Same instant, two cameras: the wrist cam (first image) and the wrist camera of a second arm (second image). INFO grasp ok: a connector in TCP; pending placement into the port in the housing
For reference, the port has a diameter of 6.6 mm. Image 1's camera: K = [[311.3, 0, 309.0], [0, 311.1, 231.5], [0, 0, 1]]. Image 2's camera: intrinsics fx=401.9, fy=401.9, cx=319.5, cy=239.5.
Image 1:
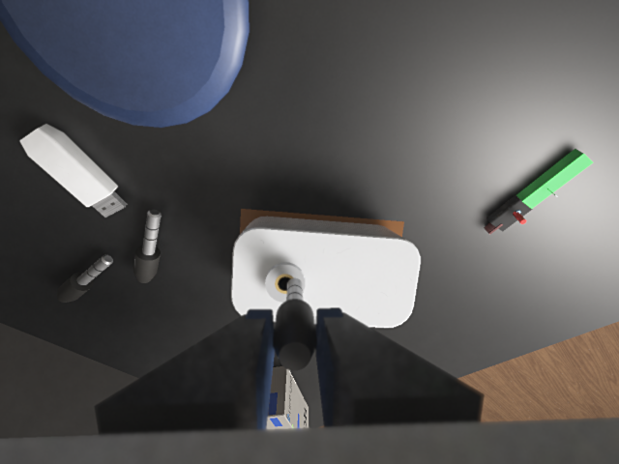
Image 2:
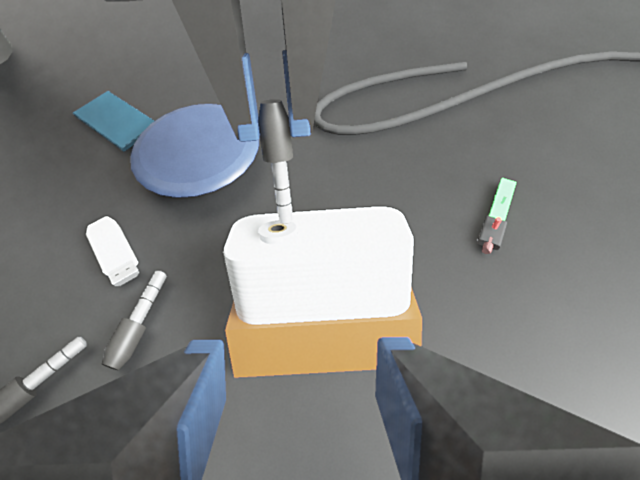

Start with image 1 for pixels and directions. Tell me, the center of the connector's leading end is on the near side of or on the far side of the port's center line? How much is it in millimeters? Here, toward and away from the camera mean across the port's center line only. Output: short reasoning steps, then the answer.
Image 1: tip at (294, 284), port at (285, 283)
Image 2: tip at (285, 221), port at (277, 228)
Let g be the gap along the axis, d the offset away from image 1's camera, and s the offset to the right in image 1
s ≈ 4.1 mm
In image 1 it looks 0.0 mm out along the axis: 0.35 g + 0.94 d - 0.04 s = 0.0
In image 2 it looks 2.4 mm out along the axis: 0.89 g - 0.46 d - 0.05 s = 2.4
Solving: g = 2.5 mm, d = -0.8 mm
Final answer: near side, 0.8 mm
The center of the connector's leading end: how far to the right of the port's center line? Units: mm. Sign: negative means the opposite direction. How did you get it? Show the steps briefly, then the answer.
Tip at (294, 284), port at (285, 283)
Gap along the axis ≈ 2.5 mm
Pushed straight in, it lands at (294, 282)
Its miss has a component of 9.5 px right
Scale that way ≈ 2.32 px/mm
Offset = 9.5 / 2.32 = 4.1 mm
Final answer: 4.1
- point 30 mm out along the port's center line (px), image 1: (282, 315)
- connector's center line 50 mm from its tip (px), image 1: (294, 350)
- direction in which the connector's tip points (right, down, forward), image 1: [-0.05, -0.19, 0.98]
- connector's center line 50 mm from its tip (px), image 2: (271, 108)
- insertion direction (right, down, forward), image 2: [0.07, 0.87, 0.49]
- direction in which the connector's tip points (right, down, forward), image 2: [0.07, 0.87, 0.49]
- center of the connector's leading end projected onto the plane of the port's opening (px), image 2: (286, 226)
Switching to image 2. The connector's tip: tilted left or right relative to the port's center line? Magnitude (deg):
0 deg
